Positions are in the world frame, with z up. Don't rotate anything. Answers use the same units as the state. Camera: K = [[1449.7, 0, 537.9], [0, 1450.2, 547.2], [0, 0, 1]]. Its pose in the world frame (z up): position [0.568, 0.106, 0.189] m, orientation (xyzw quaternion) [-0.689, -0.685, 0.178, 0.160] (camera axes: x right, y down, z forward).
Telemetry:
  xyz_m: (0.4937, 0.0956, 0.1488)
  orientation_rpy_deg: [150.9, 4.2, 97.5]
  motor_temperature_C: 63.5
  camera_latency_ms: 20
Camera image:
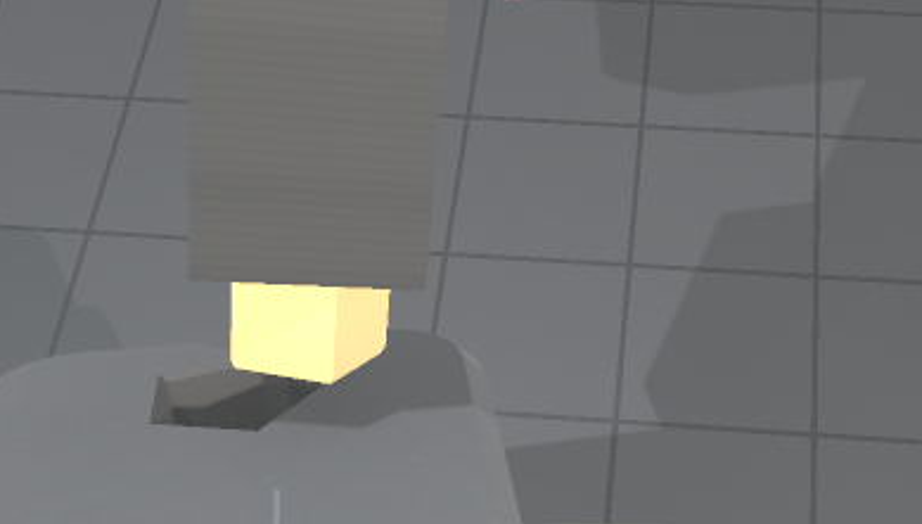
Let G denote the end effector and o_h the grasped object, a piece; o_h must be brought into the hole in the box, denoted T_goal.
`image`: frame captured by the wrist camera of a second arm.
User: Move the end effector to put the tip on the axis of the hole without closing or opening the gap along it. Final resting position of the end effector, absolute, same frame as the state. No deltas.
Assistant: (0.4913, 0.0901, 0.1475)
